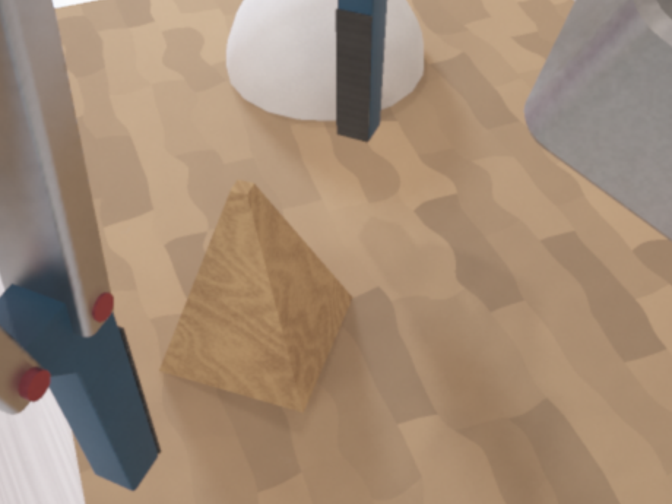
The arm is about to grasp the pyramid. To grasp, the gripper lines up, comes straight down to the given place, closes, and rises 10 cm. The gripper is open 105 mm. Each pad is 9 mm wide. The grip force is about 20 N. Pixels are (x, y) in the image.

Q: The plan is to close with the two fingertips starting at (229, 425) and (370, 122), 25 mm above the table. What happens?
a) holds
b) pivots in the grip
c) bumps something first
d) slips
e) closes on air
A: a
